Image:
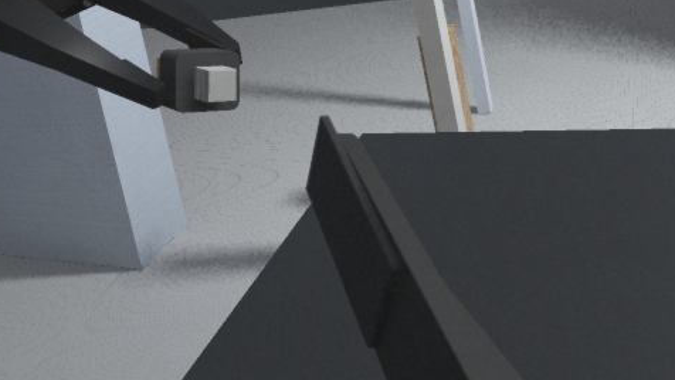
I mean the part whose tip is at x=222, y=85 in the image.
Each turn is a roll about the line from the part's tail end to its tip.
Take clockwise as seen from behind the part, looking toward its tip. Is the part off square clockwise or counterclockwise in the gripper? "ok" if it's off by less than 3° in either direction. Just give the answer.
counterclockwise
